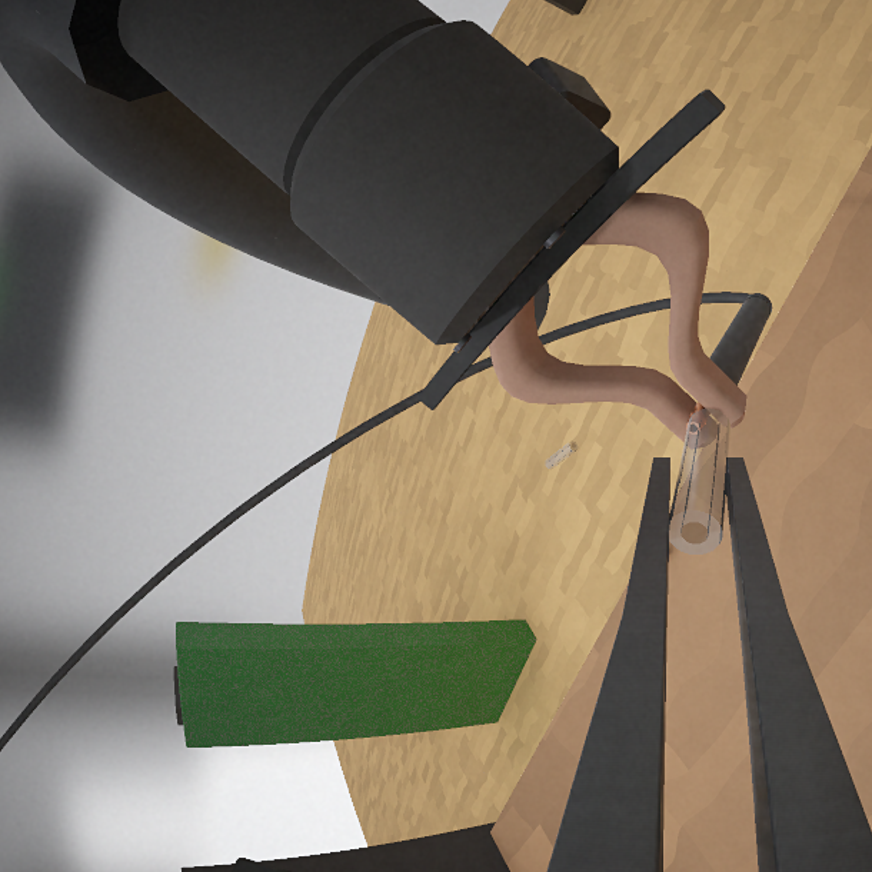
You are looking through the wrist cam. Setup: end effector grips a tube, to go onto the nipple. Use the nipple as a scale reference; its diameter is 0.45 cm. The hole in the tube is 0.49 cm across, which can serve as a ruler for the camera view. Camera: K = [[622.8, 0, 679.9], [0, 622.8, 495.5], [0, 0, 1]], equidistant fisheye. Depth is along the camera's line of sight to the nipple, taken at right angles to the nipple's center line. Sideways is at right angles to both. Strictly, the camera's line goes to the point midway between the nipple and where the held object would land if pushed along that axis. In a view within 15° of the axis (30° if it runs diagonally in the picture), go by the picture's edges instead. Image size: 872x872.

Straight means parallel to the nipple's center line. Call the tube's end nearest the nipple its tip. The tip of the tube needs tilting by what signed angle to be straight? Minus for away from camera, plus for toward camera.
+4°

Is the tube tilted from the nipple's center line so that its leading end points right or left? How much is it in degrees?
Left, 8 degrees

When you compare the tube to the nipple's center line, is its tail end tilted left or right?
Right

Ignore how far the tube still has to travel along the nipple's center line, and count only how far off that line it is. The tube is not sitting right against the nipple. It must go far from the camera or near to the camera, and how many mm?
Far from the camera, by 5 mm.

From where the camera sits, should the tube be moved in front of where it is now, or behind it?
behind
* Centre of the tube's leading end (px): x=709, y=426
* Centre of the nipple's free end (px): x=693, y=428
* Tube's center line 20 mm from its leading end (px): x=703, y=472
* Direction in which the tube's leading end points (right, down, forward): [0.10, -0.56, 0.82]
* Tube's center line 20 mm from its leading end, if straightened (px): x=687, y=471
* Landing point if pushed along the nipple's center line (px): x=713, y=418
